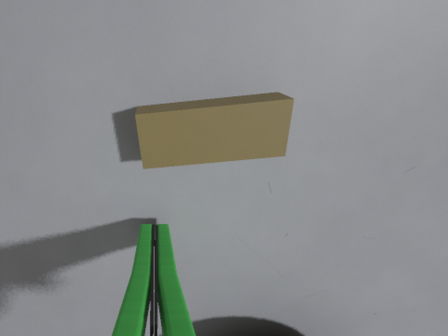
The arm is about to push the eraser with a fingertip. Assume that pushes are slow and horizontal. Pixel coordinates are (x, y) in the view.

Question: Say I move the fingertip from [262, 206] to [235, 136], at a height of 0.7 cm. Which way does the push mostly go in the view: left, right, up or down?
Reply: up

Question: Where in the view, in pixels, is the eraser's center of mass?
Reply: [210, 130]

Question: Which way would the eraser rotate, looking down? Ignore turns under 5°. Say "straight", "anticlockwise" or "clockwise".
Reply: anticlockwise
